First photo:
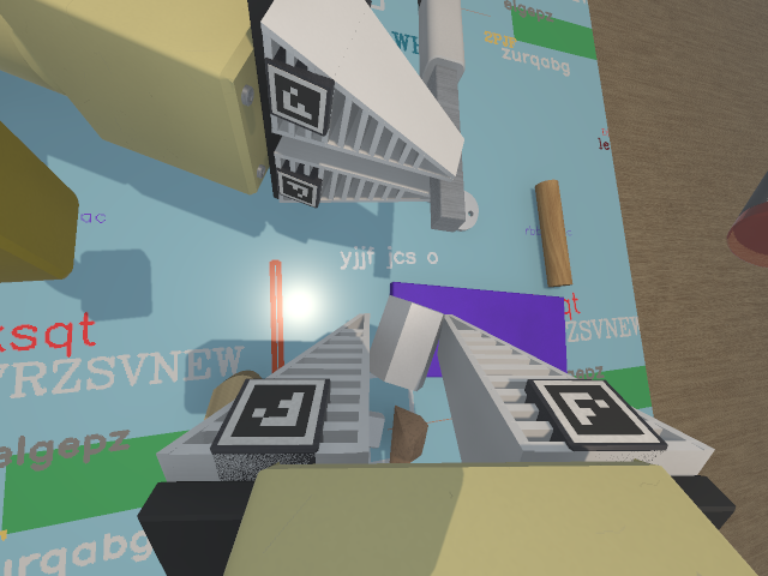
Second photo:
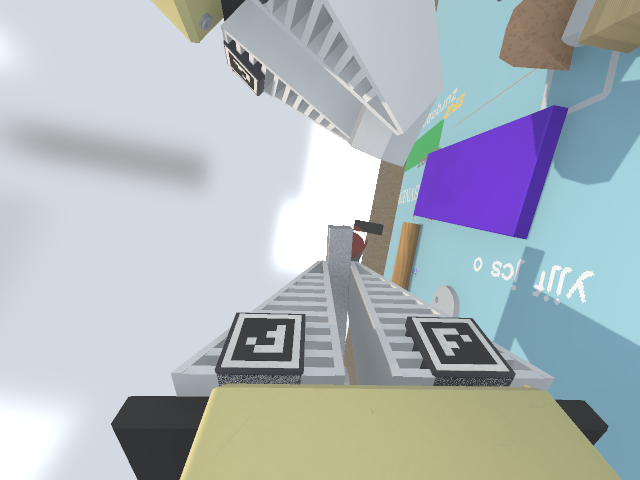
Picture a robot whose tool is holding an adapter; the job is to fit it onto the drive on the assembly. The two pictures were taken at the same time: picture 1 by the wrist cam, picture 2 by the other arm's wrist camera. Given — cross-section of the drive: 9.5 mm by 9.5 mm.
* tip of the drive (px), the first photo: [447, 224]
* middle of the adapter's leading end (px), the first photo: [418, 305]
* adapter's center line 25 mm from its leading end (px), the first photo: [395, 373]
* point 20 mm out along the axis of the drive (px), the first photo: [450, 278]
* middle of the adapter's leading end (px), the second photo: [374, 154]
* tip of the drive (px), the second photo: [340, 227]
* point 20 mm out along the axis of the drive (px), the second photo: [343, 176]
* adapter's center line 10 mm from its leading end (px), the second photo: [386, 126]
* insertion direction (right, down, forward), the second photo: [-0.04, 0.98, 0.19]
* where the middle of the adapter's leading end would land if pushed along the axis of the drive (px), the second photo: [368, 230]
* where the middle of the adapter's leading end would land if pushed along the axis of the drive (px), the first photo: [418, 233]

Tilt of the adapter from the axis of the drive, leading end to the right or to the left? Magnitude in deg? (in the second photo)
left, 19 degrees

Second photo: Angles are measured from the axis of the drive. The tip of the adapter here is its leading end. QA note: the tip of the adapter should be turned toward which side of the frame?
Right

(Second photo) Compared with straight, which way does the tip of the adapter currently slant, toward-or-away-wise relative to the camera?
Away from the camera

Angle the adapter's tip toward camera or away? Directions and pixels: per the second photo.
toward

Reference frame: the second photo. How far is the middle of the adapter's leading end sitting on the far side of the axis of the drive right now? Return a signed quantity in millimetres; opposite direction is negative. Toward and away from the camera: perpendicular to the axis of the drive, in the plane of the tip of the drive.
-5.7

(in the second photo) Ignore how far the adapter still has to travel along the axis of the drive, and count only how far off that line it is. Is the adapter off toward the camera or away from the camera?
toward the camera
